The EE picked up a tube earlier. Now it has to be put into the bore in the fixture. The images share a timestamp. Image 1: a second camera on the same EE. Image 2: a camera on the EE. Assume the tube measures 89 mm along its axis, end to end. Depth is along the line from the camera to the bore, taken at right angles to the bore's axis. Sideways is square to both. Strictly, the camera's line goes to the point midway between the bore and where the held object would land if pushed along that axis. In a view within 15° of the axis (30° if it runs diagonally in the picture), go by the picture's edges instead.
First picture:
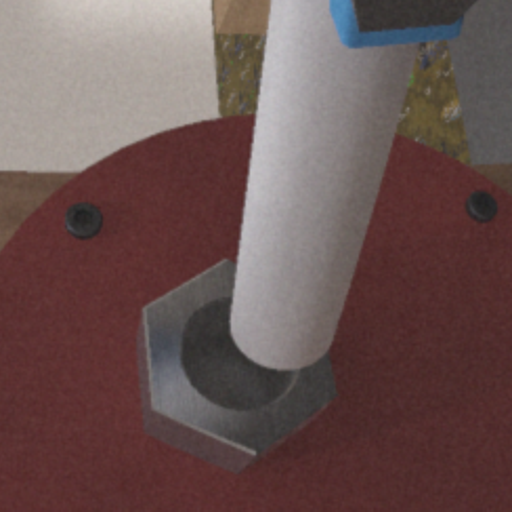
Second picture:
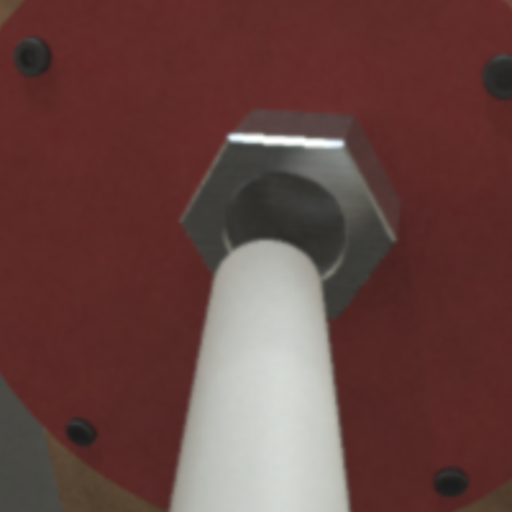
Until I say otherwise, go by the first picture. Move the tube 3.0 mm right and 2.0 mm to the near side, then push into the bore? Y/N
No. That move goes the wrong way. Tilt the tube's back end 10° right and 6° to the near side, pivoting on its tip. Move the tube 3.0 mm left and 2.0 mm to the near side. Then push it straight in.
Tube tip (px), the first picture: (282, 325)
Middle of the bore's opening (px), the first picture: (240, 352)
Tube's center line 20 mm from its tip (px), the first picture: (303, 230)
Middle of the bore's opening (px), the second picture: (284, 232)
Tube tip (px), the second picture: (267, 291)
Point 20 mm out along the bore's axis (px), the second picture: (250, 303)
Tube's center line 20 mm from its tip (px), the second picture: (264, 371)
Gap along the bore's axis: 10.4 mm
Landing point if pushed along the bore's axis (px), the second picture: (283, 255)
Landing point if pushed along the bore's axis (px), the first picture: (265, 351)
